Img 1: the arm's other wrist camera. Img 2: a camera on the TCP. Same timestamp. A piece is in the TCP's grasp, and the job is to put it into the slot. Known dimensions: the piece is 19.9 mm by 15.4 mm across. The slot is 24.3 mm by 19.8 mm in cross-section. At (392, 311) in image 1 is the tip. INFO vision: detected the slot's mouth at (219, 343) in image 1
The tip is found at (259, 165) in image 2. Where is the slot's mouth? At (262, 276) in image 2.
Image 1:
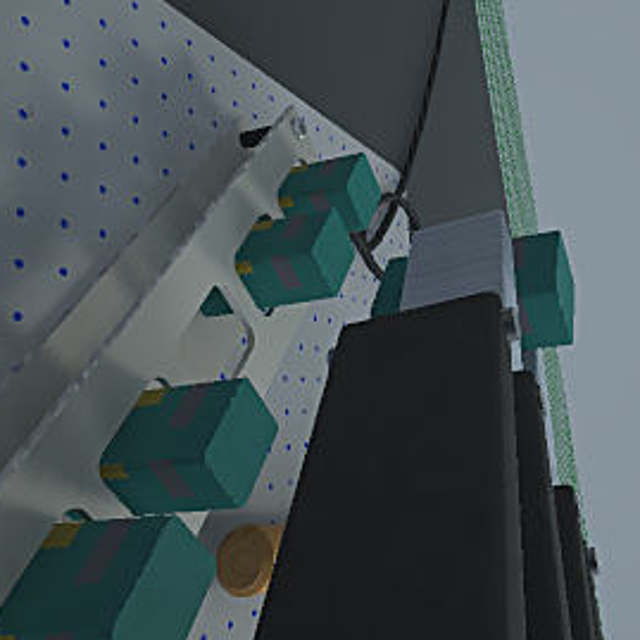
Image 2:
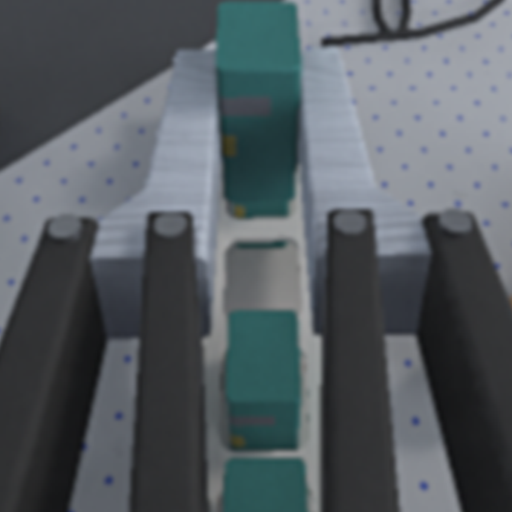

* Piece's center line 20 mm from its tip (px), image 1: (482, 298)
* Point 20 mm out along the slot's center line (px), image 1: (297, 332)
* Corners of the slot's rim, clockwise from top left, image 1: (220, 276), (258, 338), (217, 414), (171, 349)
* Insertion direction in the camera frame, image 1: [-0.95, 0.15, 0.26]
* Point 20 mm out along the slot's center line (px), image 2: (261, 231)
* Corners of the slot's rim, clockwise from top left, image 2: (224, 237), (298, 236), (303, 320), (222, 321)
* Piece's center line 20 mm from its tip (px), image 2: (258, 100)
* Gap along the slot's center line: 42.2 mm
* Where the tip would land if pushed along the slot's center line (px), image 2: (260, 271)
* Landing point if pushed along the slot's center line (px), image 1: (221, 337)
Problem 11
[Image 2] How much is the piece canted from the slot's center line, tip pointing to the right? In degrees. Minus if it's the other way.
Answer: -0.2
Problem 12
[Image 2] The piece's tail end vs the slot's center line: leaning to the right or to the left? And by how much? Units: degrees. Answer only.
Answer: 0.2° right
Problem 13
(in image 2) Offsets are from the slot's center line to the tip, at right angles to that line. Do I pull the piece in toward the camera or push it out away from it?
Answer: Pull it in toward the camera, 1.7 mm.
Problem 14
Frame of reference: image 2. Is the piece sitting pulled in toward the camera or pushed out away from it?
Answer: Pushed out away from the camera, 1.7 mm.
